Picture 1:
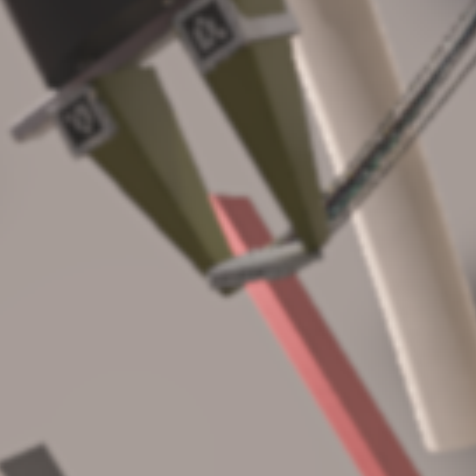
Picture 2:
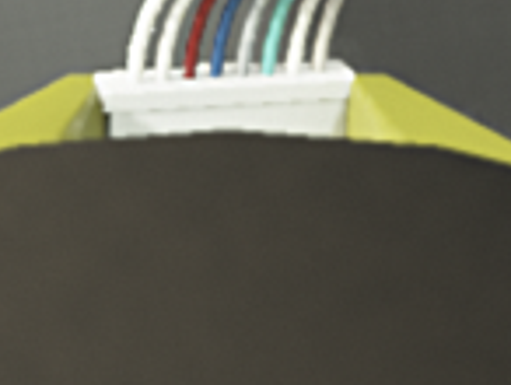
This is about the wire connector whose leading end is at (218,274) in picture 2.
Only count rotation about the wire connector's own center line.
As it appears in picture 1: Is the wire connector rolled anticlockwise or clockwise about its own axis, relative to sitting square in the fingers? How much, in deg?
15.9° clockwise

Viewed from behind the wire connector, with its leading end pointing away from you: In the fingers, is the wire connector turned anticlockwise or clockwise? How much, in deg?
15.9° anticlockwise

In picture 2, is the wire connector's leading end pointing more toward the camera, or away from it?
Away
